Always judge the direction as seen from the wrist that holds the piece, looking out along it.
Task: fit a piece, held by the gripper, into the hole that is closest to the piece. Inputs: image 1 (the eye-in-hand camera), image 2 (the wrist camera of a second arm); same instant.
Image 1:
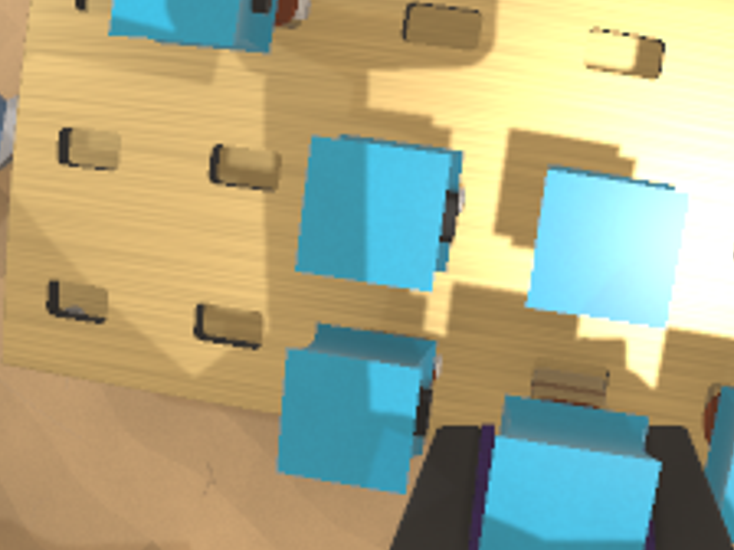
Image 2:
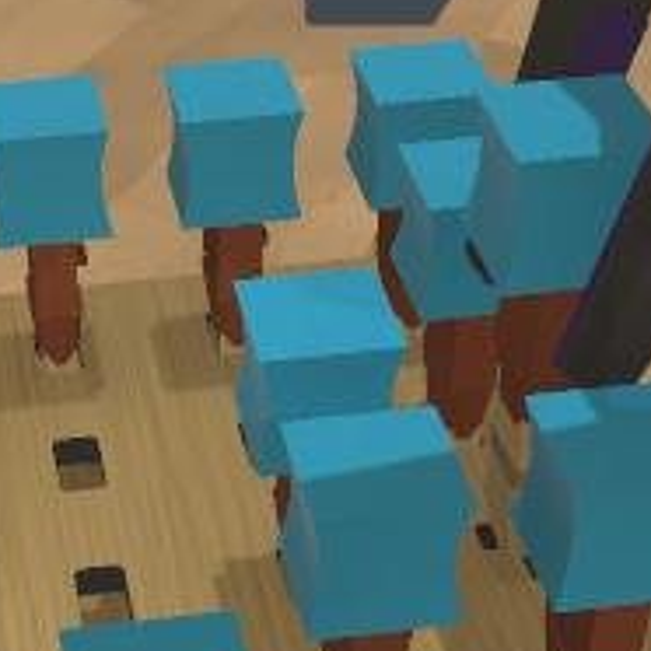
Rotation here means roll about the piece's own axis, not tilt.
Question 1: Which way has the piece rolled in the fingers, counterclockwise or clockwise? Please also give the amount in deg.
9° clockwise

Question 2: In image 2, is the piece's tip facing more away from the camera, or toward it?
Away
